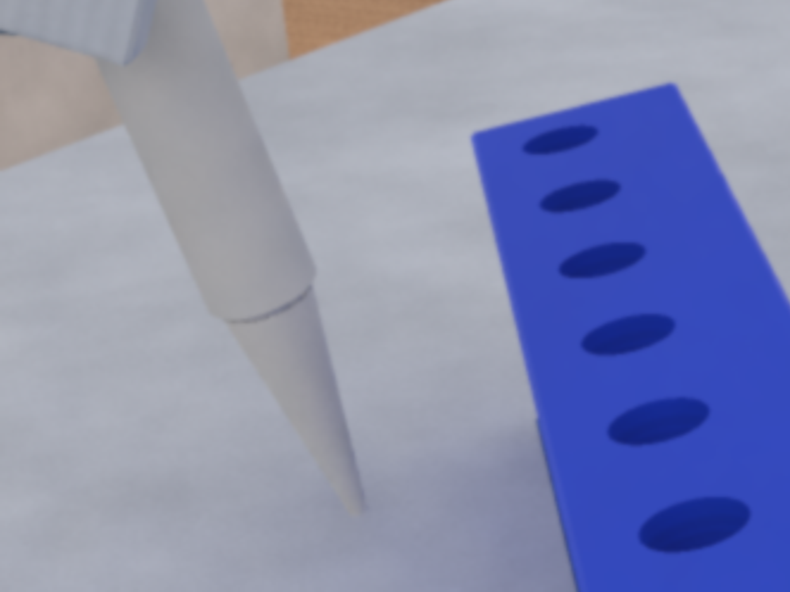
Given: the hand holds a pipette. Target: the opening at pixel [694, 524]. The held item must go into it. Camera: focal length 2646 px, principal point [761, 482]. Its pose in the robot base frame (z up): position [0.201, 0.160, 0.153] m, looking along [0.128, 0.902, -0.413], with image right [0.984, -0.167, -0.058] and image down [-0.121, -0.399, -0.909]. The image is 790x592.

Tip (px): [359, 510]
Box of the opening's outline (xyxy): [638, 496, 750, 552]
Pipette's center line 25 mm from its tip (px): [268, 302]
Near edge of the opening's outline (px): [704, 547]
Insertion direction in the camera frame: [0.20, 0.88, 0.43]
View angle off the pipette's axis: 60°
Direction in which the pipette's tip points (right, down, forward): [0.27, 0.80, 0.53]
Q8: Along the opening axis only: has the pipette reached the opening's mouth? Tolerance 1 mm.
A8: Yes
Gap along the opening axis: 0 mm
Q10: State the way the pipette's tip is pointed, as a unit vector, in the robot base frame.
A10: [0.23, 0.12, -0.97]
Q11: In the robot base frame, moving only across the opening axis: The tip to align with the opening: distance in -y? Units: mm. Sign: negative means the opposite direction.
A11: +22
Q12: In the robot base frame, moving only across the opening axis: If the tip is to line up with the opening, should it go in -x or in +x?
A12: +x
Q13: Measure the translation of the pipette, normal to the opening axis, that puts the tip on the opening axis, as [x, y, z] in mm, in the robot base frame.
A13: [31.2, -22.2, 4.7]
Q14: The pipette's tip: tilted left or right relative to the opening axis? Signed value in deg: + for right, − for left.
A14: +5
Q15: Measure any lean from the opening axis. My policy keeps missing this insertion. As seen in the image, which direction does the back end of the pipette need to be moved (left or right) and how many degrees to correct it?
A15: Right, 5 degrees
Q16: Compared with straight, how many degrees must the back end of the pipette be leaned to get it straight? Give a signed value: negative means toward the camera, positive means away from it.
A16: +7°
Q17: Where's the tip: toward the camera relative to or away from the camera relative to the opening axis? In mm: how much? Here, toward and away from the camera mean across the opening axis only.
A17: Away, 23 mm
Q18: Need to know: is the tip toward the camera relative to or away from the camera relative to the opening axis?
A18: Away
